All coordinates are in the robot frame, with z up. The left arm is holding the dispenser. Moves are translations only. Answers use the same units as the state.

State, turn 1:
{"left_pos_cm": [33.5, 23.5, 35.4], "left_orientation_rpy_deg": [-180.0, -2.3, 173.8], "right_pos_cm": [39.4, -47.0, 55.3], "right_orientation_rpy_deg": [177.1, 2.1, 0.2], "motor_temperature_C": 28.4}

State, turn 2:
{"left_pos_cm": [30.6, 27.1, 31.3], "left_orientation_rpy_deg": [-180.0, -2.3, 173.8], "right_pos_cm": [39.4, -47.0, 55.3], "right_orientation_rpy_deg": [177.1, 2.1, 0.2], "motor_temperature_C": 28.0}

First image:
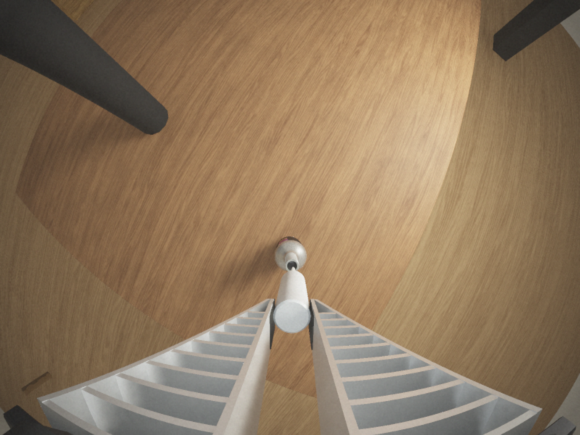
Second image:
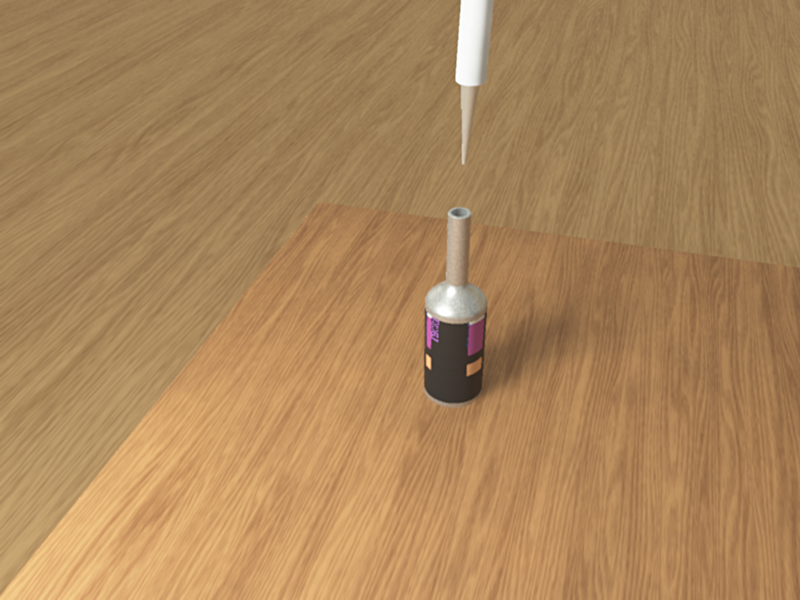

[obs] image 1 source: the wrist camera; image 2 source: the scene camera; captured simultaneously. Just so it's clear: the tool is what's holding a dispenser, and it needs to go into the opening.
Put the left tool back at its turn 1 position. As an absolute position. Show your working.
Now at [30.6, 27.1, 31.3]
Move by [2.9, -3.6, 4.1]
x: 30.6 + 2.9 = 33.5
y: 27.1 - 3.6 = 23.5
z: 31.3 + 4.1 = 35.4
Answer: [33.5, 23.5, 35.4]
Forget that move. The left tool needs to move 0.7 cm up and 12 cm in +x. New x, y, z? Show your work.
Now at [30.6, 27.1, 31.3]
Move by [12.0, 0.0, 0.7]
x: 30.6 + 12.0 = 42.6
y: 27.1 + 0.0 = 27.1
z: 31.3 + 0.7 = 32.0
Answer: [42.6, 27.1, 32.0]
